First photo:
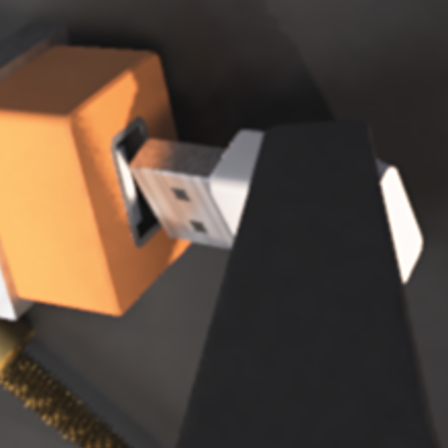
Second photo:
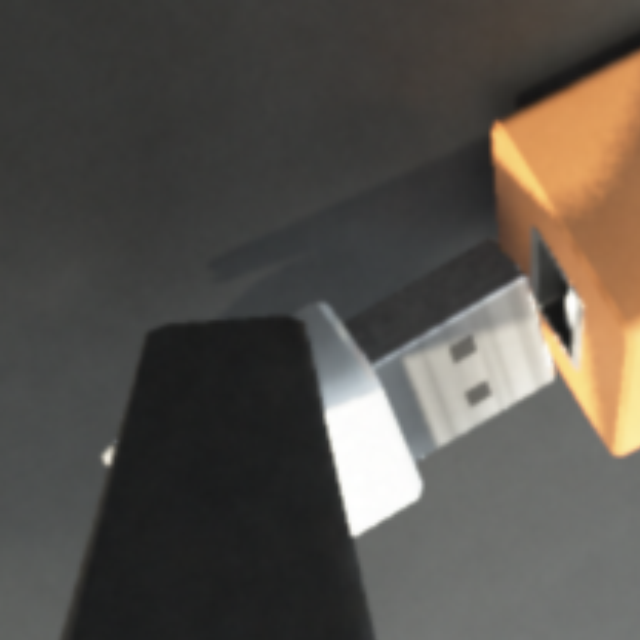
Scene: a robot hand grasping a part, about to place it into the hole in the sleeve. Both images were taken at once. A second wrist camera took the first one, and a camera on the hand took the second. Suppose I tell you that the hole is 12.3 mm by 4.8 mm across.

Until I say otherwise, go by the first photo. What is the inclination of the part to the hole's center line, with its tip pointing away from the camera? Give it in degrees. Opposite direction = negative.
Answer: 3
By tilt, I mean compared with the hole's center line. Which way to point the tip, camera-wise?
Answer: Toward the camera.
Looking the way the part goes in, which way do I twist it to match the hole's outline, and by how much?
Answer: Clockwise, 18°
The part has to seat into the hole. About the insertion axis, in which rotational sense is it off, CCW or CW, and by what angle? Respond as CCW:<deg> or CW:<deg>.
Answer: CCW:18
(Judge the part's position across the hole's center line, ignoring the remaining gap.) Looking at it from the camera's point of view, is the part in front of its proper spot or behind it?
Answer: behind
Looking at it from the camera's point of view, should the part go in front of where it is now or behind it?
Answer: front
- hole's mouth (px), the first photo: (139, 182)
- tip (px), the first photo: (158, 188)
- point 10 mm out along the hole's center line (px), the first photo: (215, 191)
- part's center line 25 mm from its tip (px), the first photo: (354, 221)
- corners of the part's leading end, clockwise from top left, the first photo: (148, 136), (187, 208), (168, 238), (126, 166)
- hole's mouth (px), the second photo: (556, 300)
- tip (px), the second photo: (525, 308)
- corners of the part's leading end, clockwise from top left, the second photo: (492, 233), (527, 275), (557, 379), (524, 337)
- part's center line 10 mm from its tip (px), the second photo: (400, 381)
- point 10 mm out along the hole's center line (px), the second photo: (427, 367)
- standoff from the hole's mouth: 2.2 mm
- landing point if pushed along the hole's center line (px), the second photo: (554, 293)
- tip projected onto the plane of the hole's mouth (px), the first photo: (142, 186)
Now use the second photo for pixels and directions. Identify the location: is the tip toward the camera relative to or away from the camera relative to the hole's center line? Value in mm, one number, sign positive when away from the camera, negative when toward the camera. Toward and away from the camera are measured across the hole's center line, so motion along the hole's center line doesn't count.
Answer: -0.5
